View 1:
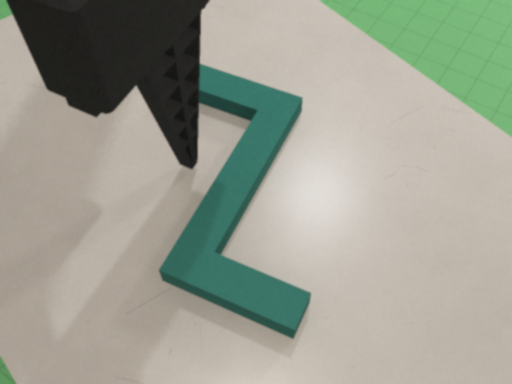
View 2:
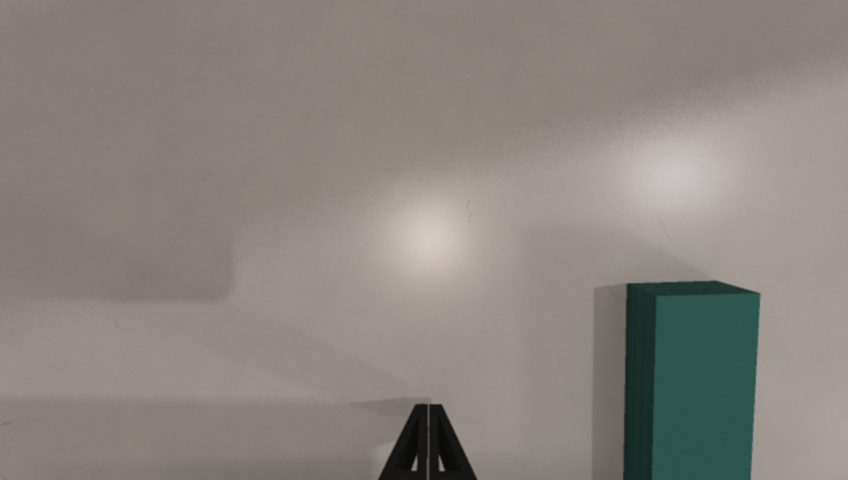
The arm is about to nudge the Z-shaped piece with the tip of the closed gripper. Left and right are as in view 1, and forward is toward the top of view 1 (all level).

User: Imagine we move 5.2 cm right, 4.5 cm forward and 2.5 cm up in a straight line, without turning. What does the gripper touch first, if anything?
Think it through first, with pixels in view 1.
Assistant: Path of the gripper's tip: [188, 163] to [263, 90]
Height above the table: 0.4 cm to 2.9 cm
Nothing is in the way.
Answer: Nothing
